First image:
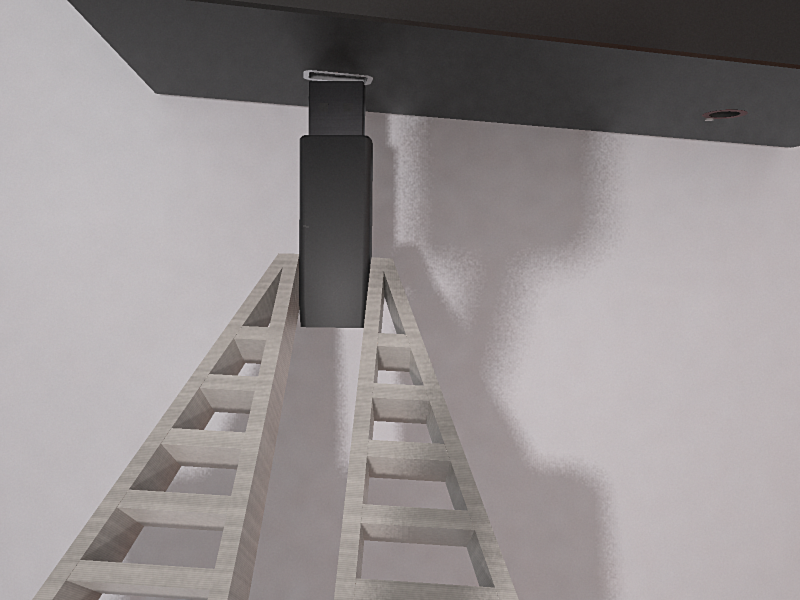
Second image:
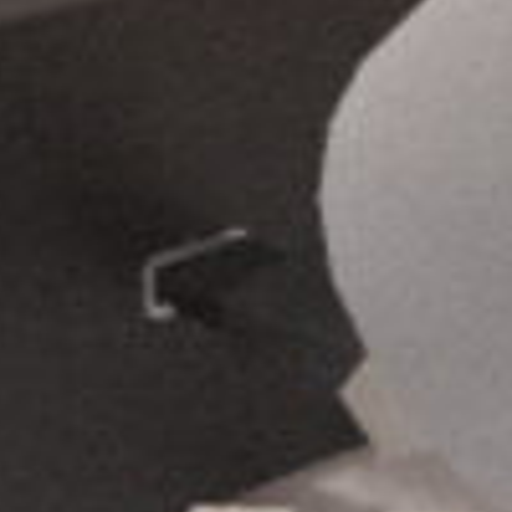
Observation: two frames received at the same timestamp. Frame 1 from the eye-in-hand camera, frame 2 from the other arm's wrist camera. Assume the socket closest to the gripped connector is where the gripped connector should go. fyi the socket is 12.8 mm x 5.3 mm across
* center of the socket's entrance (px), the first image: (338, 77)
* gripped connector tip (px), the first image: (337, 83)
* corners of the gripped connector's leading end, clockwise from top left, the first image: (308, 80), (363, 80), (365, 87), (312, 86)
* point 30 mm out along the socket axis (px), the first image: (333, 214)
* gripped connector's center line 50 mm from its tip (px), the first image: (335, 310)
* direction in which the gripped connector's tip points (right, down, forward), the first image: [0.01, -1.00, -0.05]
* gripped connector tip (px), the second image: (204, 272)
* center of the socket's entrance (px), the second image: (197, 274)
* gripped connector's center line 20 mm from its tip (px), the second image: (319, 316)
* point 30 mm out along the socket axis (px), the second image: (367, 356)
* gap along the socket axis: 1.5 mm
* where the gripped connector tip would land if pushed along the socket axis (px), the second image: (196, 268)
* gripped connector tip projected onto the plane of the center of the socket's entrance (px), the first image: (337, 76)

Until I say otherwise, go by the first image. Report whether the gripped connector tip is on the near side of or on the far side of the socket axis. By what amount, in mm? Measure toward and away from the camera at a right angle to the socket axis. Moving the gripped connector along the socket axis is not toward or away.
near side, 0.7 mm

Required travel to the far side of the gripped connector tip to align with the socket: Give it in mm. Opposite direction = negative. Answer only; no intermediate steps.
0.7

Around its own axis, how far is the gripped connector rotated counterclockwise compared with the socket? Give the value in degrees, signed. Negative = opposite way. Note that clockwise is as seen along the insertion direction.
12.0

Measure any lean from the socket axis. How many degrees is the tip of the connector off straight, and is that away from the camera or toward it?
2.9°, away from the camera

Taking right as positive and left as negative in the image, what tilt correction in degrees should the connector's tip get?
1.6°

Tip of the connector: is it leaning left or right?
Left.
